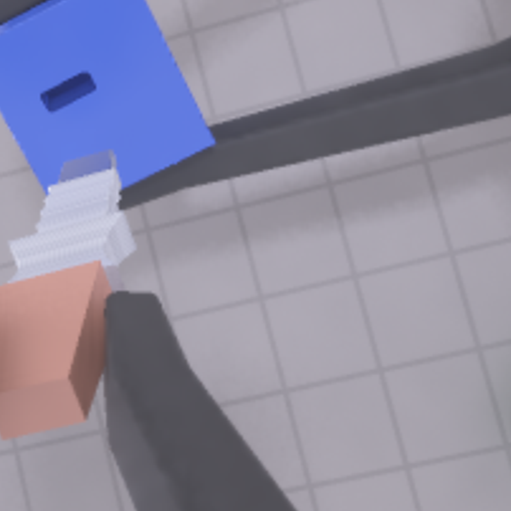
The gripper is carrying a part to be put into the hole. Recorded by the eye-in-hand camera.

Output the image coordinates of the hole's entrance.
(68, 92)
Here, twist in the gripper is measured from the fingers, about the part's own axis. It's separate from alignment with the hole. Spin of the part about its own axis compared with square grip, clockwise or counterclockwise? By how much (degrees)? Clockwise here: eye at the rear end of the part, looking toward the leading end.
counterclockwise, 21°
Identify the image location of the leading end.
(90, 163)
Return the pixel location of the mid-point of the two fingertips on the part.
(49, 334)
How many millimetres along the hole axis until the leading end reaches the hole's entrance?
Can't tell exactly when looking along the axis: roughly 14 to 34 mm. A look from the side would settle it.
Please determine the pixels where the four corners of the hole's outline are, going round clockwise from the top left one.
(38, 94), (87, 69), (98, 89), (49, 114)
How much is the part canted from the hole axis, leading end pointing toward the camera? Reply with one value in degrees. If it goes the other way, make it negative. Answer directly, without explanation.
3
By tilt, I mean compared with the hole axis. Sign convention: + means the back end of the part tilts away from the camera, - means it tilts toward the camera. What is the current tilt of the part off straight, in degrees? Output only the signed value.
+3
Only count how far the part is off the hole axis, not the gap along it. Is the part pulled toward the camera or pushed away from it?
pushed
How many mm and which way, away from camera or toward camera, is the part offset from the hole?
7.5 mm away from the camera.
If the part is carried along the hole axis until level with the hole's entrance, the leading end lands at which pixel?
(87, 130)
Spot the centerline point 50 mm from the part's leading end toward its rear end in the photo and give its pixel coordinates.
(54, 319)
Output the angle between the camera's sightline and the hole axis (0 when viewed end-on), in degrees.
15°
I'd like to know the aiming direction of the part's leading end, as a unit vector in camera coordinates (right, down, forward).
[0.11, -0.40, 0.91]
